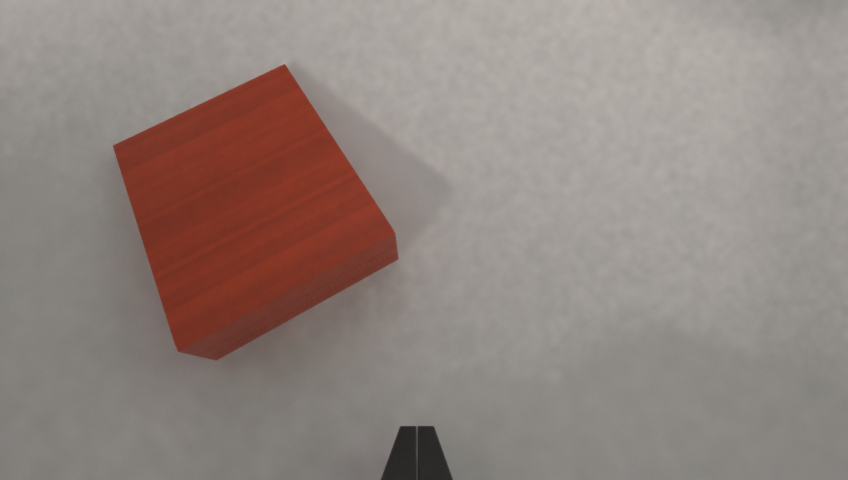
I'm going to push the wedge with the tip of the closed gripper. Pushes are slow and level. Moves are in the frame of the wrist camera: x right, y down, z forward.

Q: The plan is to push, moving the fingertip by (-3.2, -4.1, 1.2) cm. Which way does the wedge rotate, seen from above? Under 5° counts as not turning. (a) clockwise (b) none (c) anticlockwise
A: b
